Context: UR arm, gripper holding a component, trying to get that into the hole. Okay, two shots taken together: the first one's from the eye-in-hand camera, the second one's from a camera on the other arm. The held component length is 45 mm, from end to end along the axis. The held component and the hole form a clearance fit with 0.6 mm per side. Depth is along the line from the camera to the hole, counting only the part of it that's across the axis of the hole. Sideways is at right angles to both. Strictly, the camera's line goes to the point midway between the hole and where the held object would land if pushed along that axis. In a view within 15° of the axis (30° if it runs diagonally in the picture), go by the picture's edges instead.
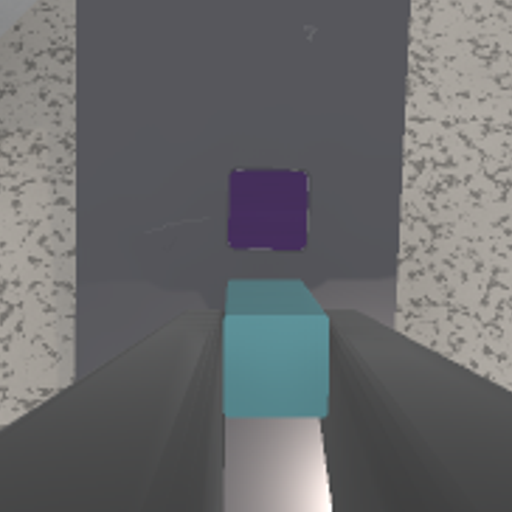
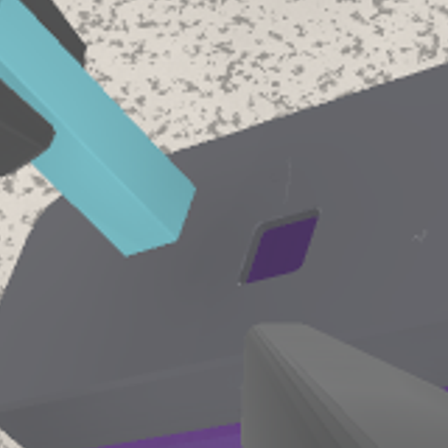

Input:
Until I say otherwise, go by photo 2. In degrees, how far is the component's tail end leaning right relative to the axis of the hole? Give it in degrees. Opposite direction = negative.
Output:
0
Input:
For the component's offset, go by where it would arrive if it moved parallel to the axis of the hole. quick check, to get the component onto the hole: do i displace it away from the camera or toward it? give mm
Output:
toward the camera, 12 mm
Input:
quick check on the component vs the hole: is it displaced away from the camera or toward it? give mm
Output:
away from the camera, 12 mm
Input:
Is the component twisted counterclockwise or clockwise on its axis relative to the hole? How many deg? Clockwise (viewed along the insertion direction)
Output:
Counterclockwise, 1°
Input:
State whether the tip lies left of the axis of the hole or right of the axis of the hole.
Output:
Left
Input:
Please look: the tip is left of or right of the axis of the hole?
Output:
Left
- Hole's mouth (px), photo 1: (268, 210)
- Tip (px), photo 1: (265, 317)
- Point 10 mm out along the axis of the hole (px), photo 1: (271, 211)
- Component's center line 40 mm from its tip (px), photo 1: (274, 359)
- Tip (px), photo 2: (159, 221)
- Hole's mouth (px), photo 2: (277, 245)
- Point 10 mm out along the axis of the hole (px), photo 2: (239, 204)
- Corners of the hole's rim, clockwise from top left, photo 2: (256, 223), (320, 205), (299, 268), (235, 284)
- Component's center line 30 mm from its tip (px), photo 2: (35, 93)
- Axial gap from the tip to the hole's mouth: 11 mm
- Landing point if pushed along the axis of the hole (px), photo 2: (201, 263)
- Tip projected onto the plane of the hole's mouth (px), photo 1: (262, 309)
